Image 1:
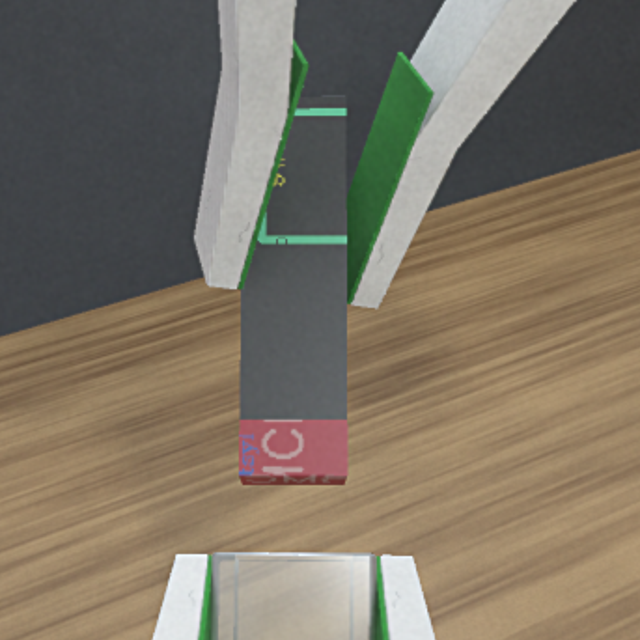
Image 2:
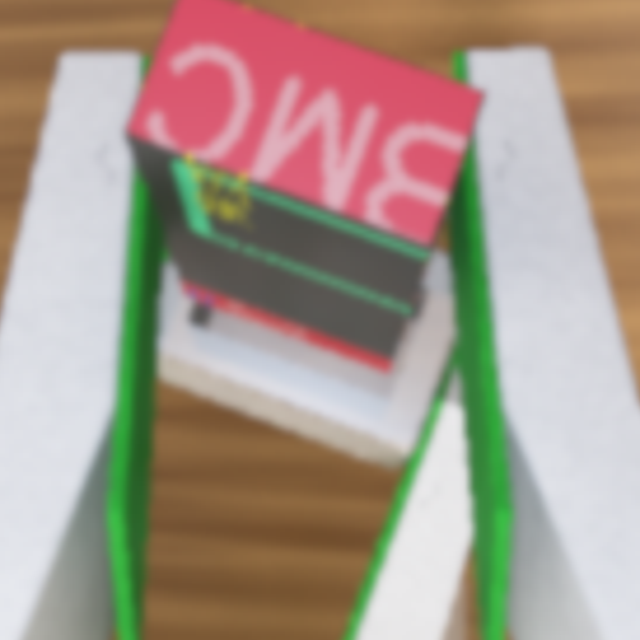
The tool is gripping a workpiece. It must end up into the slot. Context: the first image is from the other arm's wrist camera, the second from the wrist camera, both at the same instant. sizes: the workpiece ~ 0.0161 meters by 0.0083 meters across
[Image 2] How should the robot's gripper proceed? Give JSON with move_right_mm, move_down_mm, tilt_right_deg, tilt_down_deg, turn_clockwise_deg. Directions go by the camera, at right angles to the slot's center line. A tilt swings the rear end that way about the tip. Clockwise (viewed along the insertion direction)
{"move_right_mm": 0.1, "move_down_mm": 0.2, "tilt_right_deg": 0, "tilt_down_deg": 0, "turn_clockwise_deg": 0}
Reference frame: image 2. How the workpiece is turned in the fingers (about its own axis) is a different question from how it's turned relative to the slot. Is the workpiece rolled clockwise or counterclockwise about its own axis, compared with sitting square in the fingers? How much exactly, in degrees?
clockwise, 21 degrees
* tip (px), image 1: [293, 480]
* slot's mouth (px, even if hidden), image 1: [293, 557]
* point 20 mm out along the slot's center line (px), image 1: [294, 427]
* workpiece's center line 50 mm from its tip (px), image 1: [294, 173]
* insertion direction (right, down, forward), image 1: [-0.01, 0.99, -0.14]
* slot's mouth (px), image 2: [308, 305]
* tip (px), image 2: [306, 282]
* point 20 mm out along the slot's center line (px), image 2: [307, 269]
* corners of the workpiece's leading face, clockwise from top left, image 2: [225, 193], [427, 269], [389, 374], [185, 296]
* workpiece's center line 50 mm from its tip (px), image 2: [305, 153]
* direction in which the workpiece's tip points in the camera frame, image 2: [0.05, 0.28, 0.96]
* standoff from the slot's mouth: 11.7 mm
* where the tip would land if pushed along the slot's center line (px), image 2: [306, 302]
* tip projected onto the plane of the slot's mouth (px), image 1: [292, 557]
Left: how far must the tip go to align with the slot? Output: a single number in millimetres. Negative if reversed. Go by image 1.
-0.2
